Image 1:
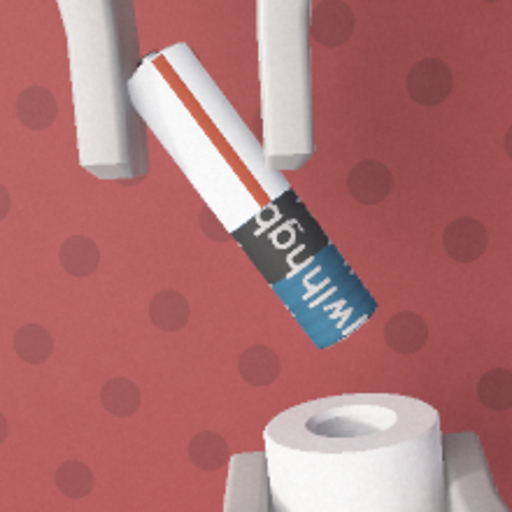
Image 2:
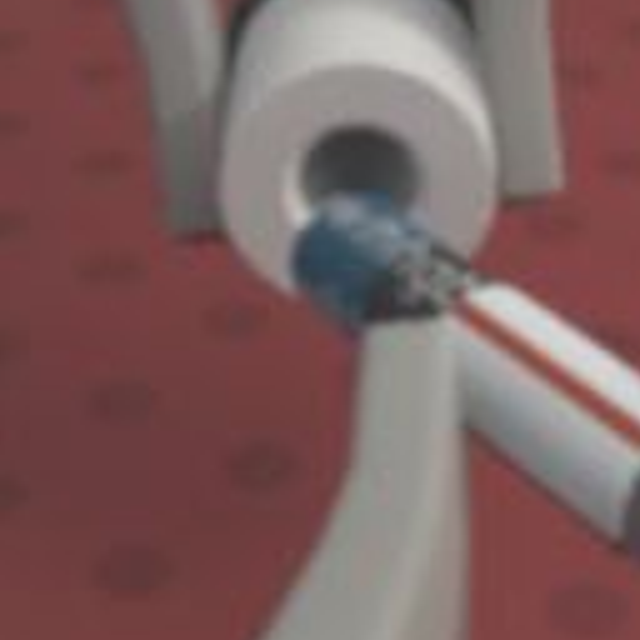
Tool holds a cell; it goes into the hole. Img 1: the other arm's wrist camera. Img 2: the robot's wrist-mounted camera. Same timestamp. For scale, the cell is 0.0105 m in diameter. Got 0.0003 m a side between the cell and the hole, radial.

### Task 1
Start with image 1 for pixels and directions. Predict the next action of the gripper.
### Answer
Swing the cell's tail end 31° right and 2° towards the camera, pivoting on its leading end. Shift the cell 1.1 mm left and 1.1 mm away from the camera. Then slide it straight in.
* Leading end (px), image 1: (349, 327)
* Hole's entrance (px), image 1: (350, 420)
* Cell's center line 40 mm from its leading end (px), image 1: (171, 90)
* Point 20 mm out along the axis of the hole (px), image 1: (337, 285)
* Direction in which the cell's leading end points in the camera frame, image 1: [0.60, 0.79, 0.14]
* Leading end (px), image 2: (342, 251)
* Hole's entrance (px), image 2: (357, 188)
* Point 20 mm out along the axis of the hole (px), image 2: (356, 295)
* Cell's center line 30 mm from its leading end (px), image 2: (553, 408)
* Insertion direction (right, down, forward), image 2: [-0.05, -0.35, 0.93]
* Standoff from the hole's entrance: 14.0 mm
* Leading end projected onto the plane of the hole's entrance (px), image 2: (344, 179)
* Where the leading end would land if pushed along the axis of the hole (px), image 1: (358, 422)
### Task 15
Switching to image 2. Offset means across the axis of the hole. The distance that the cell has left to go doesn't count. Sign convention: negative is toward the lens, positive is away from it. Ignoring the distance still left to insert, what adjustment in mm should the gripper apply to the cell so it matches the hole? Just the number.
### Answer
0.9
